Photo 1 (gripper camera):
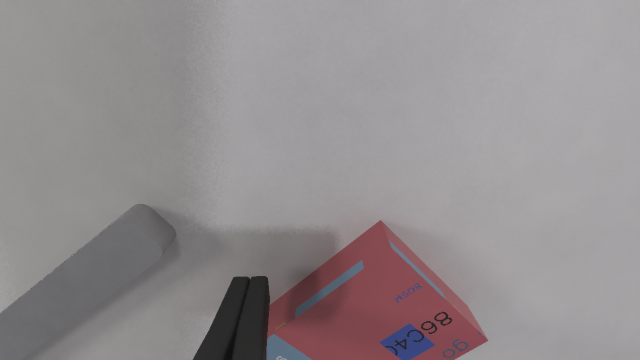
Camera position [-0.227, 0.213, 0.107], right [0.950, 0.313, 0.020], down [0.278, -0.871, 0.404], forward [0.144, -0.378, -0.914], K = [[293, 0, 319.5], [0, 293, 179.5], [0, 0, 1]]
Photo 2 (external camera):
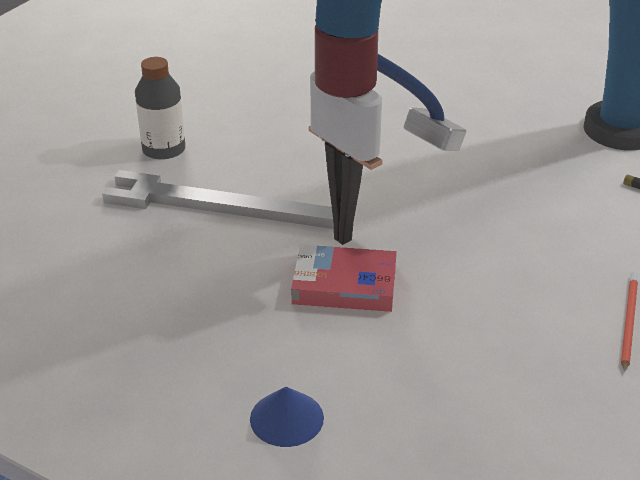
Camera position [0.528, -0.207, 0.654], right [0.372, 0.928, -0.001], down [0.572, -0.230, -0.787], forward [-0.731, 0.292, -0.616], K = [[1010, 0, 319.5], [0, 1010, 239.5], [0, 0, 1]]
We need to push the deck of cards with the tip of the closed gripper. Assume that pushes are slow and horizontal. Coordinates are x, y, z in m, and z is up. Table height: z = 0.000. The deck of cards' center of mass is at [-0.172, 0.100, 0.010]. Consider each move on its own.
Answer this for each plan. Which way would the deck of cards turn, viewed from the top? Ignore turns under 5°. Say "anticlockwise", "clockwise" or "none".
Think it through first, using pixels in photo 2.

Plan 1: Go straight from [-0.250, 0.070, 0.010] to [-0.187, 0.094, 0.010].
Center of mass: [344, 277]
Path: [289, 238] to [334, 269]
The line of the push goes through the center of mass.
The fingertip meets that side 49° from head-on, so it slides along it, and the force ends up right of the center of mass.
That turns it counterclockwise.
Answer: anticlockwise

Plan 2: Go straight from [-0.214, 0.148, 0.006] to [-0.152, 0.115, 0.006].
Center of mass: [344, 277]
Path: [372, 244] to [367, 288]
Looking along the push, its line passes 0.023 m left of the center of mass.
Pushing on the left turns it clockwise.
Answer: clockwise

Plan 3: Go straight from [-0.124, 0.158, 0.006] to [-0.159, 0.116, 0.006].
Center of mass: [344, 277]
Path: [419, 295] to [365, 283]
Looking along the push, its line passes 0.001 m right of the center of mass.
That leaves almost no lever to turn it.
Answer: none

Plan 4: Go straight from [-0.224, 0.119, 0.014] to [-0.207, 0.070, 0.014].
Center of mass: [344, 277]
Path: [342, 239] to [304, 260]
Looking along the push, its line passes 0.043 m right of the center of mass.
Pushing on the right turns it counterclockwise.
Answer: anticlockwise

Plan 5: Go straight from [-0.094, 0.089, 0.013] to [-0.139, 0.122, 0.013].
Center of mass: [344, 277]
Path: [367, 328] to [379, 289]
Looking along the push, its line passes 0.038 m right of the center of mass.
Pushing on the right turns it counterclockwise.
Answer: anticlockwise
